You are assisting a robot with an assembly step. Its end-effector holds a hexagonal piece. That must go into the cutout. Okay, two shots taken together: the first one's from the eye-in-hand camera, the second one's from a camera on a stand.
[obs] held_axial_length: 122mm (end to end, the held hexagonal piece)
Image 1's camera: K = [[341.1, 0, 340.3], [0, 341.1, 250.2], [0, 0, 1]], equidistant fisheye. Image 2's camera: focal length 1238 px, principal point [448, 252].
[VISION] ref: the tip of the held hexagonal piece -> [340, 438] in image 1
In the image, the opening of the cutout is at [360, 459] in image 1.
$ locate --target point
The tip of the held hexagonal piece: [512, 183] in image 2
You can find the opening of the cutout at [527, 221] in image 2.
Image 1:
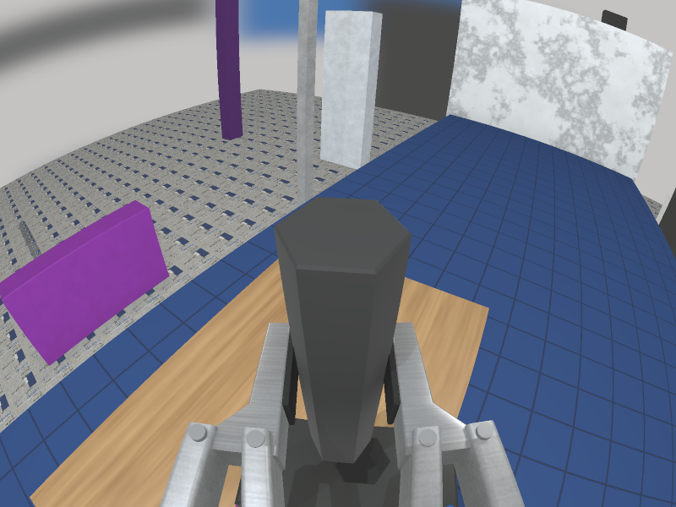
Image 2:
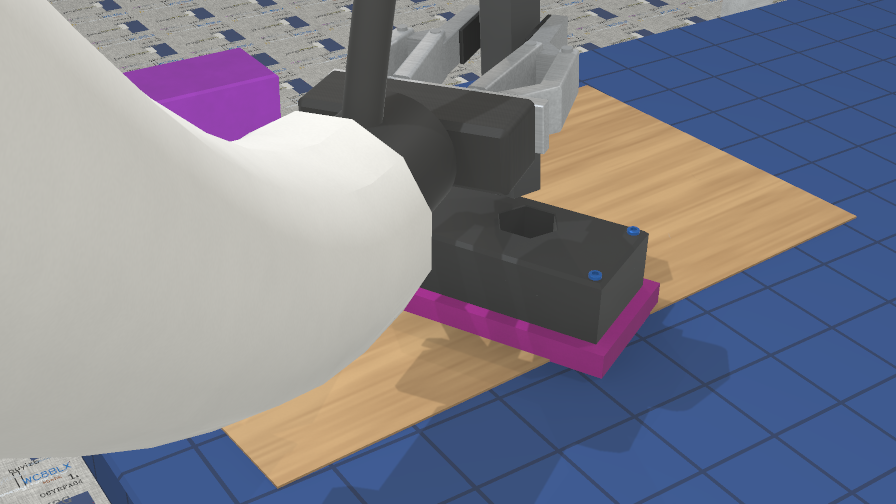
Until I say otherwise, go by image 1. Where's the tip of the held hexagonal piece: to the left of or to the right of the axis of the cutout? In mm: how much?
Left, 12.0 mm
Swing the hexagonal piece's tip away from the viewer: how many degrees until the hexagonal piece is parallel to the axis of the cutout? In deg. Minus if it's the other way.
-3.0
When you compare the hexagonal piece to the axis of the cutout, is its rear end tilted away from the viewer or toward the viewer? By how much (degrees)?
Toward, 3.0 degrees
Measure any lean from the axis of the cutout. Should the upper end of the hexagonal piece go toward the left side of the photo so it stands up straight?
No
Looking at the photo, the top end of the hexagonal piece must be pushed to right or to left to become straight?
right
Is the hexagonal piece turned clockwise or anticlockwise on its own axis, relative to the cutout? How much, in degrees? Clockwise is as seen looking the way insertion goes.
Clockwise, 0.4 degrees
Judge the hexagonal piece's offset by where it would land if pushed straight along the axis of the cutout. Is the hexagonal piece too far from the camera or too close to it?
Too far from the camera, by 3.9 mm.
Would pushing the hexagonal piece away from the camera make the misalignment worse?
Yes
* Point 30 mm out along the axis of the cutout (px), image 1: [367, 438]
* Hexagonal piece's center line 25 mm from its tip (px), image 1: [340, 420]
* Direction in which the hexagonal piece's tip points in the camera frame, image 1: [0.00, 0.77, 0.63]
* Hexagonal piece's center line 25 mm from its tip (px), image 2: [511, 134]
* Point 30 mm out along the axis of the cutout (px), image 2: [531, 161]
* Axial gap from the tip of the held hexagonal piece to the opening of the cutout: 13.4 mm
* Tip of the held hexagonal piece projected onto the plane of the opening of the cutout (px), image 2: [510, 209]
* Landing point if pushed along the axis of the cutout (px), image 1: [339, 448]
